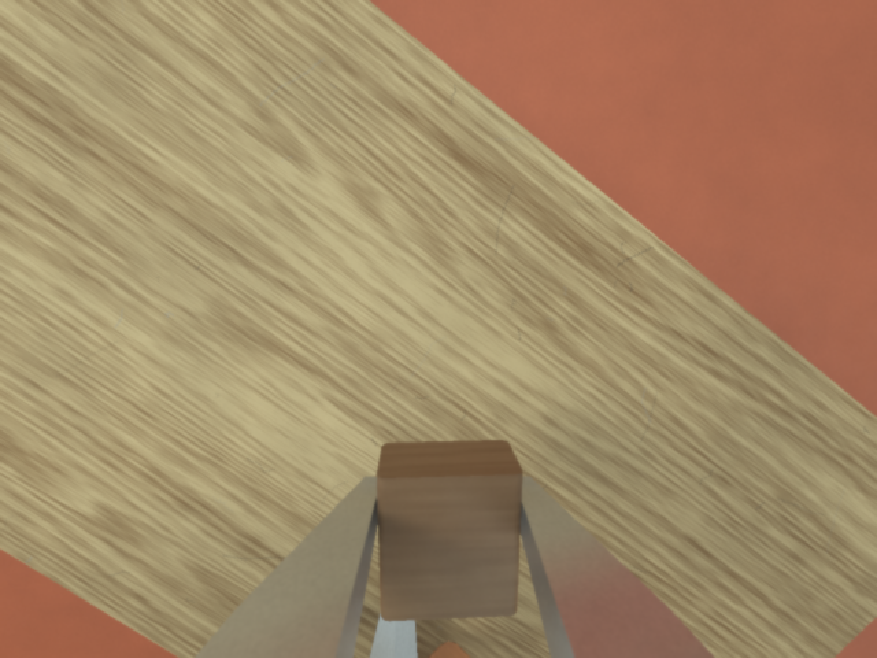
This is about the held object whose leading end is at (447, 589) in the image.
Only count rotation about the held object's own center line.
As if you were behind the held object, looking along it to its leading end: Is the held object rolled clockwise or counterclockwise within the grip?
counterclockwise
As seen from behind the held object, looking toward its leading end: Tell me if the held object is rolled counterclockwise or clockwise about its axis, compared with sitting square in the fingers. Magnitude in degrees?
3° counterclockwise
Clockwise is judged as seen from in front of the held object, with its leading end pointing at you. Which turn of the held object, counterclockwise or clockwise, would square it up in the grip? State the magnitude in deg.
3° counterclockwise
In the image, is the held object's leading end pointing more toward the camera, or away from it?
away
